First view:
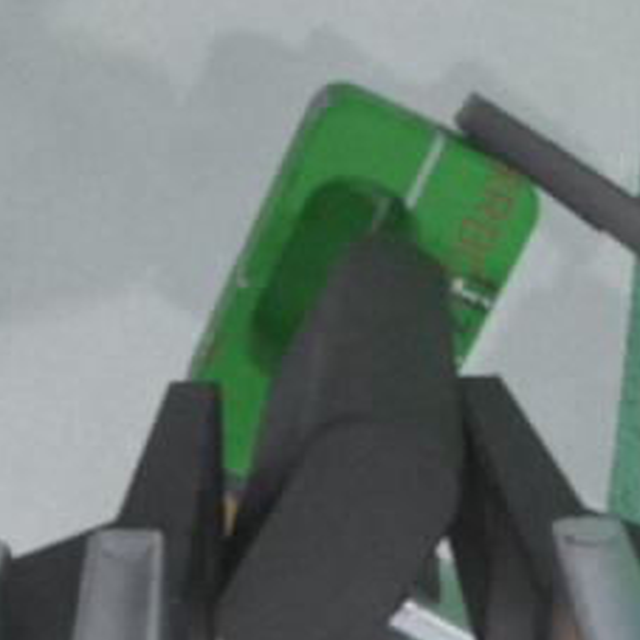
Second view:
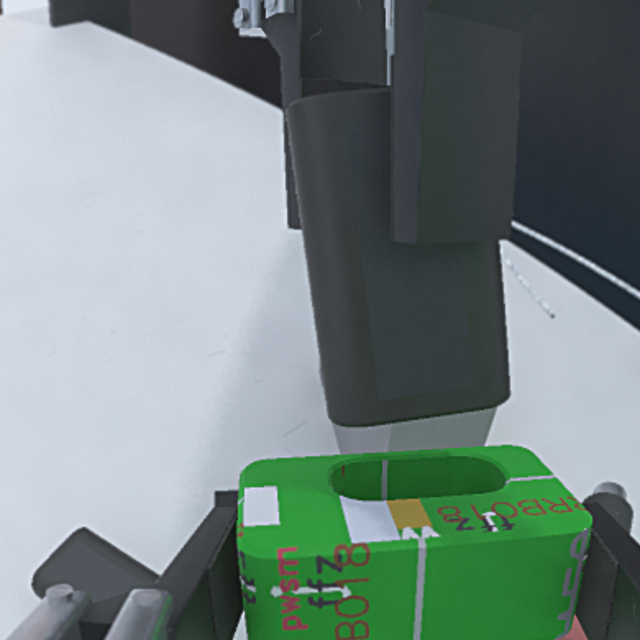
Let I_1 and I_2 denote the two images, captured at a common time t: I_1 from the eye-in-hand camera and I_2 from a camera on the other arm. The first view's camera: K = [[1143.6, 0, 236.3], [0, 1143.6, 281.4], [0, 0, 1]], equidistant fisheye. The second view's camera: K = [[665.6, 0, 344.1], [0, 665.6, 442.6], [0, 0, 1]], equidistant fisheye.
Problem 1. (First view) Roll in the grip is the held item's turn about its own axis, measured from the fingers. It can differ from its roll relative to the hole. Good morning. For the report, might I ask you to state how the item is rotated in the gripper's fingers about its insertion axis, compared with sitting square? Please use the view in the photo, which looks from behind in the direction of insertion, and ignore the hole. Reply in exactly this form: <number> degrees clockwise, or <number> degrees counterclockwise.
27 degrees clockwise
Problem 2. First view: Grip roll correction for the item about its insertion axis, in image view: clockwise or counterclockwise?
counterclockwise
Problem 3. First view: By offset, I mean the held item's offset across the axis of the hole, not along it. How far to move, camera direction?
4 mm toward the camera.
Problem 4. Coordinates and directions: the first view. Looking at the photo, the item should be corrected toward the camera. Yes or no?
Yes
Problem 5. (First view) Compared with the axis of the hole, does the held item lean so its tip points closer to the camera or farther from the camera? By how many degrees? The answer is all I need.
3° closer
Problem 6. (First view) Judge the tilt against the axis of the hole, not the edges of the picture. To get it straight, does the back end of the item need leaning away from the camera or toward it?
Toward the camera
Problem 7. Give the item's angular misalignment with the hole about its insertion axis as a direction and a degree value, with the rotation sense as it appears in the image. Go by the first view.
clockwise 2 deg
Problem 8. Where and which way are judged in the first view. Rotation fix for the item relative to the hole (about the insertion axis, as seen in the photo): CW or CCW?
CCW
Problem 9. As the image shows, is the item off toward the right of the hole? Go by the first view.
Yes
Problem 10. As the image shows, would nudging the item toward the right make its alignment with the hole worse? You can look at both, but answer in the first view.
Yes
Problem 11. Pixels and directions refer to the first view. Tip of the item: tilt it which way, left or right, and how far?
7° to the left
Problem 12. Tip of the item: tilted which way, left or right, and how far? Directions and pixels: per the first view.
7° to the right
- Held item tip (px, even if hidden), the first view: [357, 340]
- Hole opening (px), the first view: [331, 288]
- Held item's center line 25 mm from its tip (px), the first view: [349, 414]
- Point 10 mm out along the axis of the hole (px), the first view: [334, 306]
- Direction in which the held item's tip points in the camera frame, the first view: [0.14, -0.35, 0.93]
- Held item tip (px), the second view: [419, 406]
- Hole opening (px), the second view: [419, 474]
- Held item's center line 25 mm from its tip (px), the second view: [405, 278]
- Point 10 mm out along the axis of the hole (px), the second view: [420, 430]
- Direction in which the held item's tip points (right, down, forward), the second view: [0.13, 0.94, 0.33]
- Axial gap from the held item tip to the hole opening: 17 mm
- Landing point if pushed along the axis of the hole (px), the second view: [416, 484]
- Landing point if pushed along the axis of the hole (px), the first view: [350, 307]
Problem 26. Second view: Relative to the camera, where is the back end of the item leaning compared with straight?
Away from the camera
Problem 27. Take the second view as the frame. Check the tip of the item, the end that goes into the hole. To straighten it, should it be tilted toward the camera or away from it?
Away from it
